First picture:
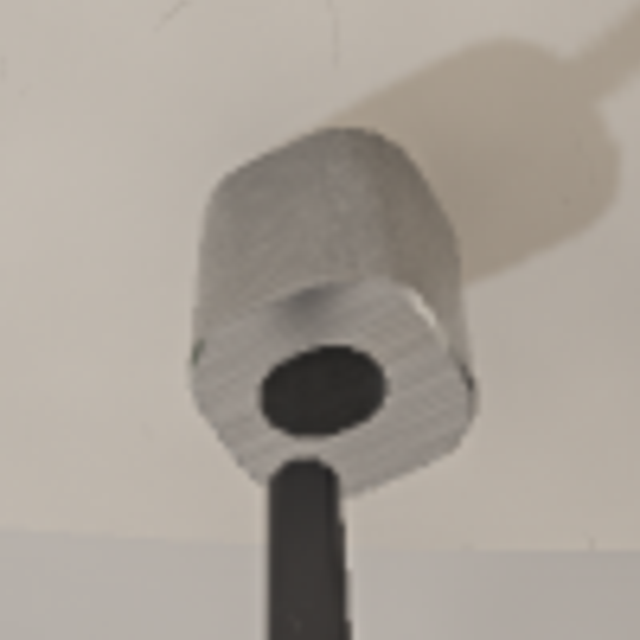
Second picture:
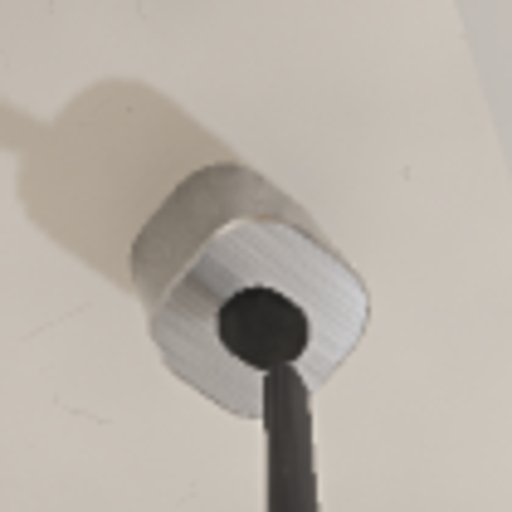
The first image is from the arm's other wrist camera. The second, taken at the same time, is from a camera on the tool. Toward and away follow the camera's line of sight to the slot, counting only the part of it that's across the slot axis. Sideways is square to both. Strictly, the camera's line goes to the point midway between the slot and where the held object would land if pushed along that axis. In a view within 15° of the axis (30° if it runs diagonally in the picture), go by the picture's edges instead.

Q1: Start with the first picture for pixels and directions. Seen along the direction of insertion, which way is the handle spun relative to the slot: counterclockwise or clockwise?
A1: It's spun clockwise.
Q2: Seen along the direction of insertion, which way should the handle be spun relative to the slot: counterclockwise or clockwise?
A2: It should be spun counterclockwise.
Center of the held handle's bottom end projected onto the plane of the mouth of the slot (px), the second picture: [266, 341]
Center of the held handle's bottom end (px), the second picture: [286, 376]
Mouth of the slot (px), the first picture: [322, 392]
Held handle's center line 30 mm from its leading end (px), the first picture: [307, 600]
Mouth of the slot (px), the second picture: [263, 328]
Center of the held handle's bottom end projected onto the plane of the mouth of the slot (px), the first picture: [304, 390]
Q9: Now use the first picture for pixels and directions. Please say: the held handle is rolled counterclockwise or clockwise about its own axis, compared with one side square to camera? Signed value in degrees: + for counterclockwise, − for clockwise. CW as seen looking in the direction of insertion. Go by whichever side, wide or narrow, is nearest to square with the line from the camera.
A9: +5
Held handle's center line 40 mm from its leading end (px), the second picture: [292, 500]
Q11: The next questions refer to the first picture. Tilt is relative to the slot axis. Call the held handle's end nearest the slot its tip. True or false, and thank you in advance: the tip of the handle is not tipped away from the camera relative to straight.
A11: False
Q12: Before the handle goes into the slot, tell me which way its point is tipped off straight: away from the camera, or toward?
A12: Away
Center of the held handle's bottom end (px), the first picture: [303, 470]
